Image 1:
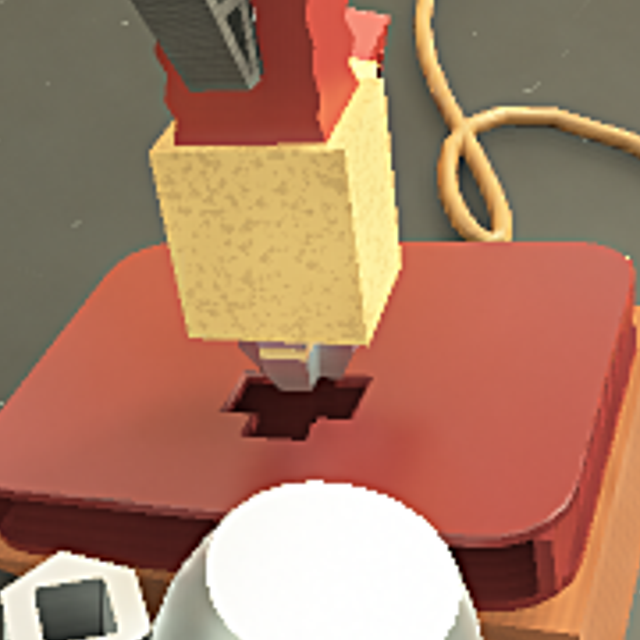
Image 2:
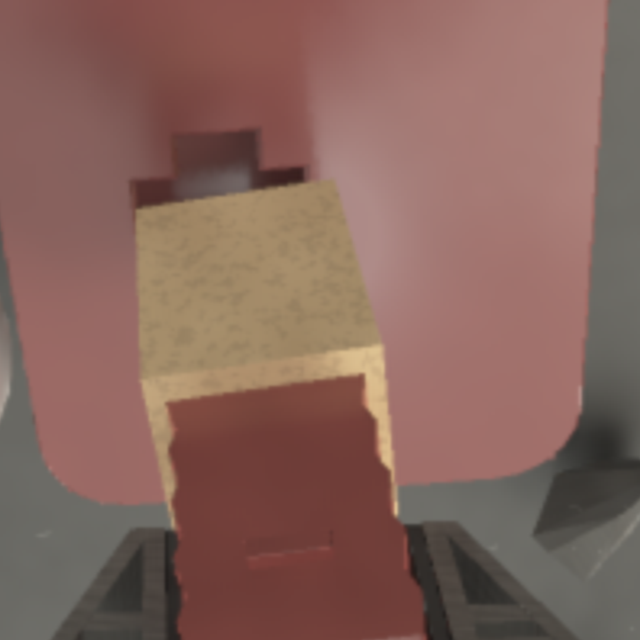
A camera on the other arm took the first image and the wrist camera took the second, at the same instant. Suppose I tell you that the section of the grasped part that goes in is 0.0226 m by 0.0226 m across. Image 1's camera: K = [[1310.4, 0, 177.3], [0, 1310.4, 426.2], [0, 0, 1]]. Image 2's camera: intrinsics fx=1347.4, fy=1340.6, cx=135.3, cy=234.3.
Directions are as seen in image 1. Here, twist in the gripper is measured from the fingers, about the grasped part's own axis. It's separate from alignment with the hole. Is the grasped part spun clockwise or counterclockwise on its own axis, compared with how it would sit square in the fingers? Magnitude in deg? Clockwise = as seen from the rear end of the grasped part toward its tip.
Counterclockwise, 7°
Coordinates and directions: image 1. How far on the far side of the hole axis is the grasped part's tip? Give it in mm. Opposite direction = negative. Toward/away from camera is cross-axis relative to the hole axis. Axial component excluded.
1.2
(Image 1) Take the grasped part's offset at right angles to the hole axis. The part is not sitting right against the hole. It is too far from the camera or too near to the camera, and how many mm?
Too far from the camera, by 1.2 mm.
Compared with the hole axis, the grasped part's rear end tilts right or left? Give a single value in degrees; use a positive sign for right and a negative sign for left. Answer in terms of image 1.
3
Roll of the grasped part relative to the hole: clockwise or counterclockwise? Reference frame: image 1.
Counterclockwise
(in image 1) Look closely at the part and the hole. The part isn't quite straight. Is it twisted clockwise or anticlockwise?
anticlockwise
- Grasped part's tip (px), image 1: [306, 367]
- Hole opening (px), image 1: [295, 394]
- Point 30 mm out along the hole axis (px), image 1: [264, 263]
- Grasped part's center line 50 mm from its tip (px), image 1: [270, 128]
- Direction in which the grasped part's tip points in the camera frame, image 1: [0.18, 0.79, 0.59]
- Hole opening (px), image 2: [222, 211]
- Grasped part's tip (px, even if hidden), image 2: [241, 238]
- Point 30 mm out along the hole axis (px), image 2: [231, 316]
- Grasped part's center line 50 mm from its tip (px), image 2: [275, 459]
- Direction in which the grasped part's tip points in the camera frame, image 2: [-0.02, -0.53, 0.85]
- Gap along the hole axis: 4.8 mm
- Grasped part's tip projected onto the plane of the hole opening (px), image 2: [239, 223]
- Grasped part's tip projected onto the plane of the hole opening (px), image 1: [311, 386]
